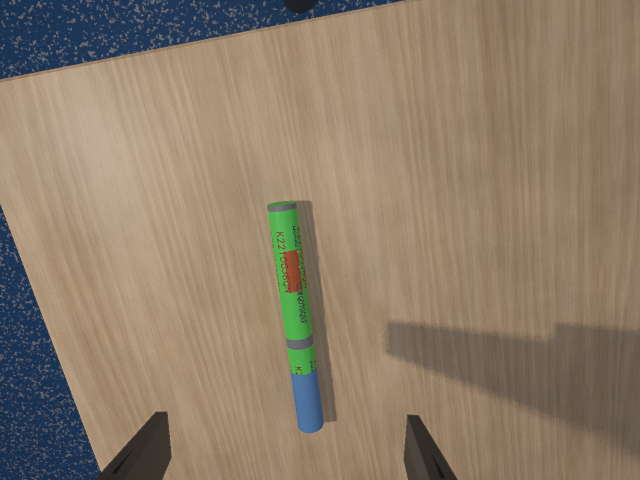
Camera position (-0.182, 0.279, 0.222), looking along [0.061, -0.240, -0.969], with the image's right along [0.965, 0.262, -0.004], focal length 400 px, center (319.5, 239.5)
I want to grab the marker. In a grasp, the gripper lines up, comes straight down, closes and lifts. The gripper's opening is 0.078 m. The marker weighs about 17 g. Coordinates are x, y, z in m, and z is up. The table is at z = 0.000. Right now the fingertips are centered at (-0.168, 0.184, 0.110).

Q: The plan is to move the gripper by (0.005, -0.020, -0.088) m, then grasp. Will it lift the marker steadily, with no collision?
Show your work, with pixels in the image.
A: Open fingertips: (231, 352) and (371, 354)
Their height above the table: 0.022 m
Way in: clear.
Between the pads: nothing. They close 0.006 m short of it.
Answer: No
